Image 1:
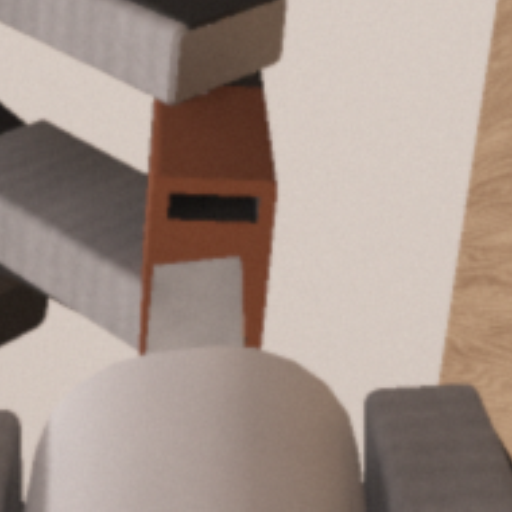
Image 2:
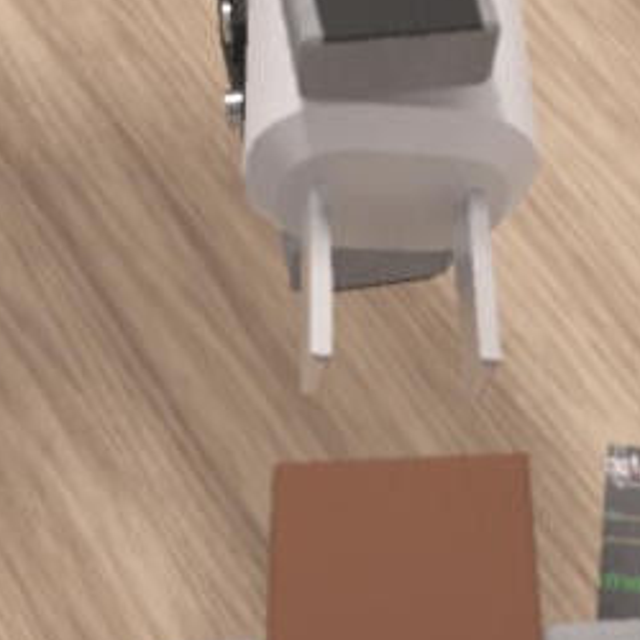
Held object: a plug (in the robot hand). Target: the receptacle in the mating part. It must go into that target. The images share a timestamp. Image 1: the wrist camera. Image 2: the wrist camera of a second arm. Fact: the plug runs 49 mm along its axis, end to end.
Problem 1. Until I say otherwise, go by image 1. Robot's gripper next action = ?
Roll the plug 11° clockwise, as seen from its rear end. Then push it straight in.
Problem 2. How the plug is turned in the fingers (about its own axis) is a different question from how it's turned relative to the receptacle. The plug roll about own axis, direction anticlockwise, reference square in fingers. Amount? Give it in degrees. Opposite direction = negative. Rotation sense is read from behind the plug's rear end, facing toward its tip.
5
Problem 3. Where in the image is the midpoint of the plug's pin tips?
(207, 343)
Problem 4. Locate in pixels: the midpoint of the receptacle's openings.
(207, 279)
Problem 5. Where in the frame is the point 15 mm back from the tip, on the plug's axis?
(204, 481)
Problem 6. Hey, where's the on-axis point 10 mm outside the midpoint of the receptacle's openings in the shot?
(210, 356)
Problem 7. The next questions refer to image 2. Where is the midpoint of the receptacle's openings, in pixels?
(402, 486)
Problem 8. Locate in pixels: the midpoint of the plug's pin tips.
(400, 379)
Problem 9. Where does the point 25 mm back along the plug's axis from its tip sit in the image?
(389, 113)
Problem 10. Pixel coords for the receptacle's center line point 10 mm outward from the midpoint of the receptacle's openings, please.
(399, 362)
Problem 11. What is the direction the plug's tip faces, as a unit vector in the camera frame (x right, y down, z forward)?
[0.09, 0.81, -0.57]
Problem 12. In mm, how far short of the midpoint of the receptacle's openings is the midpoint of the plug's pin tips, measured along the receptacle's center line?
8.4 mm
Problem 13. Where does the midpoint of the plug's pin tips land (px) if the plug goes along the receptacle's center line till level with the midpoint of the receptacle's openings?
(402, 485)
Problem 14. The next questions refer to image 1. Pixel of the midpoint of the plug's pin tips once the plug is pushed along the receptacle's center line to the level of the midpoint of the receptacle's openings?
(205, 279)
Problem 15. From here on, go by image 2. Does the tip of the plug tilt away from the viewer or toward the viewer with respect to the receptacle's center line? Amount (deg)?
away, 2°
